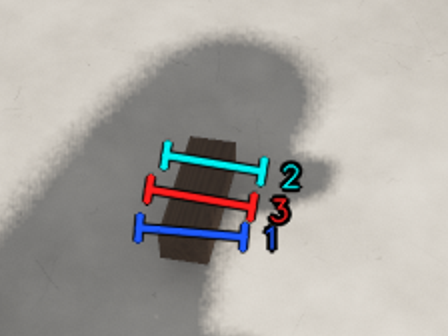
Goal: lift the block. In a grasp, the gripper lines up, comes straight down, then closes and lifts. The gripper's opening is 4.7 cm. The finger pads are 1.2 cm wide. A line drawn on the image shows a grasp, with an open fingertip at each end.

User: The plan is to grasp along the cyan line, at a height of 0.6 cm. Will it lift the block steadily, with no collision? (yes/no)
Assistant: yes
